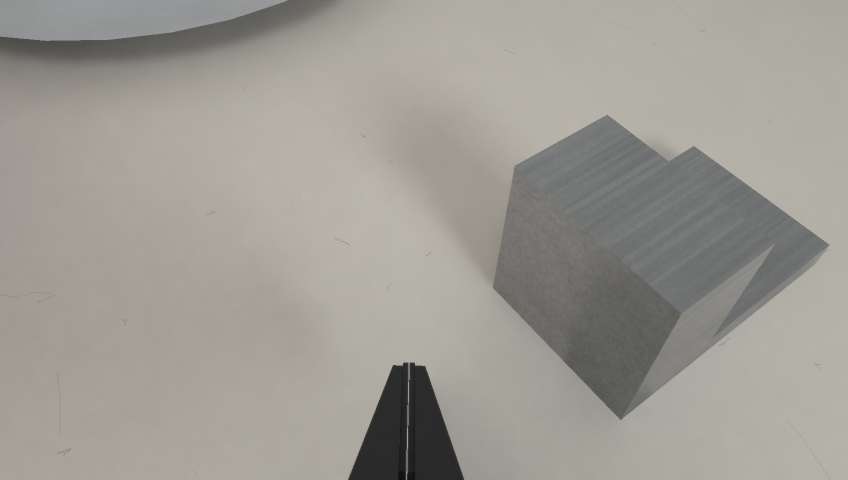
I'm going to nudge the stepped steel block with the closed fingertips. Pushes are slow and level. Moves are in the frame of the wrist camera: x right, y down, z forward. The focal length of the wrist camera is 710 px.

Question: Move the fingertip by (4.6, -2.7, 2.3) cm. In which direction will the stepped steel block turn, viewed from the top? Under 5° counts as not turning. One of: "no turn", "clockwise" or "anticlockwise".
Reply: no turn

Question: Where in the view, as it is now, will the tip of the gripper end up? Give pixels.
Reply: (599, 265)

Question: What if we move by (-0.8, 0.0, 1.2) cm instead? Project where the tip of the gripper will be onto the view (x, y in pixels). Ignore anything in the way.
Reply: (373, 385)

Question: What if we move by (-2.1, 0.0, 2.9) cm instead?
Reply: (328, 371)

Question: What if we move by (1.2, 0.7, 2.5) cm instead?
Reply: (459, 403)
